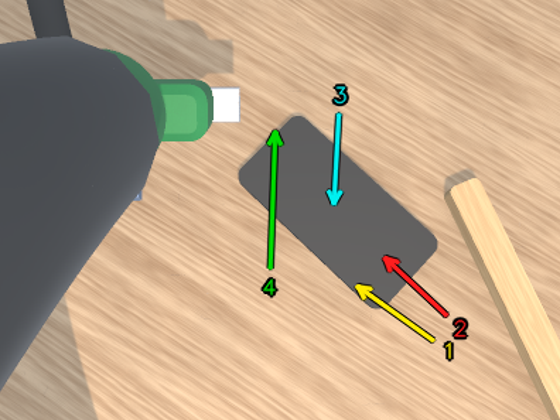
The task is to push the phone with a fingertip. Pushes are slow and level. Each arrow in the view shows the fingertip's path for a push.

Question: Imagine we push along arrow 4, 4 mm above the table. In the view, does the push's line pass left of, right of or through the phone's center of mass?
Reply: Left of it

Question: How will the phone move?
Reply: It slides, and turns clockwise by about 30° (seen from above).
